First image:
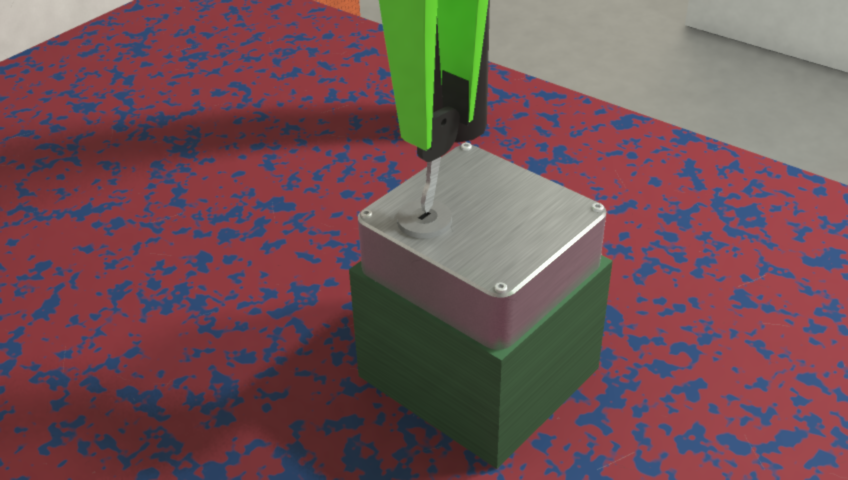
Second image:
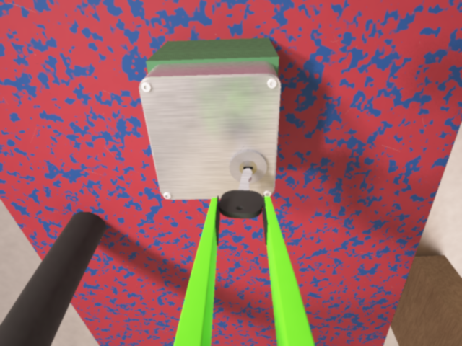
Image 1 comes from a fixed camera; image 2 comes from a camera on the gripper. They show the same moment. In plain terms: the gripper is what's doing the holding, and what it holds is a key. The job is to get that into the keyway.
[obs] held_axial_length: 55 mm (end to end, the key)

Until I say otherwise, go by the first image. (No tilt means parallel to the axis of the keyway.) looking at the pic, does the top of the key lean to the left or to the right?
right
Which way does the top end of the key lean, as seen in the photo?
Right
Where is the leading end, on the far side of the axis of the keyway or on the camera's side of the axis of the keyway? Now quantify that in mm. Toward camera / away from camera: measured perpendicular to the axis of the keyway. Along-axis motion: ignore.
Camera's side, 1 mm
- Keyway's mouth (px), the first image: (424,215)
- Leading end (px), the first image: (425,210)
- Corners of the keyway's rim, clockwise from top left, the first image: (417,217), (426,211), (431,213), (421,220)
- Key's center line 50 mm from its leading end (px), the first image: (440,120)
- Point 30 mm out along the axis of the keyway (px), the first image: (423,164)
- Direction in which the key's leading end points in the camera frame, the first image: [-0.14, 0.78, 0.61]
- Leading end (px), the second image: (248,169)
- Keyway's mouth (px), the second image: (248,168)
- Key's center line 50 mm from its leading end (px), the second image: (239,210)
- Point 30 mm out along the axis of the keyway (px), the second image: (249,193)
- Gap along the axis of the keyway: 3 mm
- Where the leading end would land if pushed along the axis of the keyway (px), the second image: (248,167)
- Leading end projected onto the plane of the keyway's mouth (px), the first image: (425,216)
